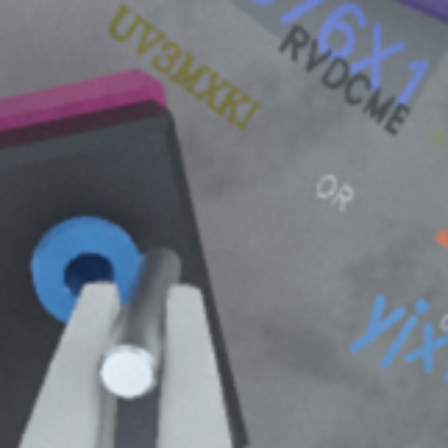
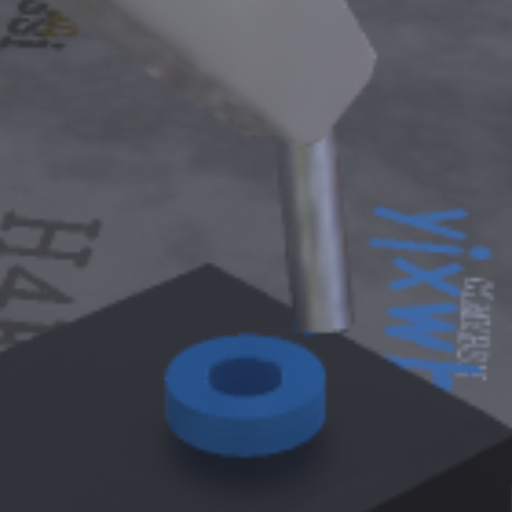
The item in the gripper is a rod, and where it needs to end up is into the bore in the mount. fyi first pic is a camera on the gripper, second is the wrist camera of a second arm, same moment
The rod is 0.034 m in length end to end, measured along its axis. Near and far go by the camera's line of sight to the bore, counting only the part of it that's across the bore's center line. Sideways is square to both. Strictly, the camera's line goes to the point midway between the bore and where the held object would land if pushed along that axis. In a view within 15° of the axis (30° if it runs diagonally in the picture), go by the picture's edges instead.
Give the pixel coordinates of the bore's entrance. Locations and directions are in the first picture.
[89, 277]

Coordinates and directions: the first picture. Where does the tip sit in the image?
[160, 266]

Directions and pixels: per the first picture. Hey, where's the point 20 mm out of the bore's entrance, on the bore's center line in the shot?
[113, 337]

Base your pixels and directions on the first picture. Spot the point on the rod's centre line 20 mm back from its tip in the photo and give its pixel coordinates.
[143, 321]

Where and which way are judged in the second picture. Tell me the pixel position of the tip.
[324, 329]

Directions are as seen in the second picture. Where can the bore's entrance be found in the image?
[244, 375]

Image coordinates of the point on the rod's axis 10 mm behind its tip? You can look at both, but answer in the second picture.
[312, 208]

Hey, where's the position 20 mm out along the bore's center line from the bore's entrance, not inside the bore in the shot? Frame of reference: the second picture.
[241, 160]

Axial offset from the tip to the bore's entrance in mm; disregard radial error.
7.1 mm

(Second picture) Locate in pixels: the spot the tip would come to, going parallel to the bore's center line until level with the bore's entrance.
[324, 405]

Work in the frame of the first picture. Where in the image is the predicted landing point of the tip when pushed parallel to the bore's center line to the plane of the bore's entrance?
[149, 249]

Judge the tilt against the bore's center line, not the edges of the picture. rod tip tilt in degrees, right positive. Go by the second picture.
5

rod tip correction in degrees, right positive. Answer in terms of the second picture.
-5

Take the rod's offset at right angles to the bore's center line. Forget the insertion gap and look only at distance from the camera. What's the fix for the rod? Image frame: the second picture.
Move it away from the camera.

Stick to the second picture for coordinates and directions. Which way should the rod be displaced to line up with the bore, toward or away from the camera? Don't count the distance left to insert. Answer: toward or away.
away

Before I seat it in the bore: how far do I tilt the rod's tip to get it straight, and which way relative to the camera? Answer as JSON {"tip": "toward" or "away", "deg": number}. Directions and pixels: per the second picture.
{"tip": "away", "deg": 15}

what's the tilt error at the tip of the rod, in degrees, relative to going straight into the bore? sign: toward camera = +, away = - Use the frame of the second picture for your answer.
+15°

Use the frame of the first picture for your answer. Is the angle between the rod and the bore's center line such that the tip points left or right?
Right

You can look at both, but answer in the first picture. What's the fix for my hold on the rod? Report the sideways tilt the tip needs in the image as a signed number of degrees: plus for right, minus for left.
-13°
